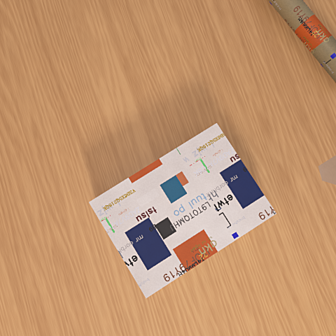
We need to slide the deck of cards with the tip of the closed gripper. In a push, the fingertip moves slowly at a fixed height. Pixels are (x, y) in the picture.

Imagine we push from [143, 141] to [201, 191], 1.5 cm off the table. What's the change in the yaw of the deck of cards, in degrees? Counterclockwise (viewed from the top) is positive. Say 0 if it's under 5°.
-29
